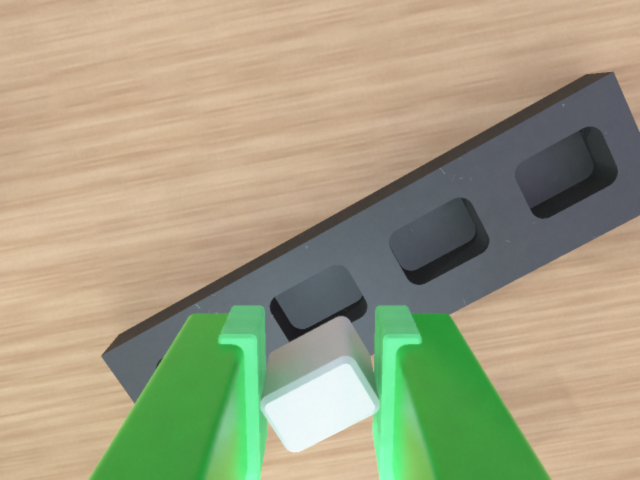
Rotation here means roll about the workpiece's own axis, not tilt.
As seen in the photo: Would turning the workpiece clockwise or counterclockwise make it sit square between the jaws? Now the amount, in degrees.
30° clockwise
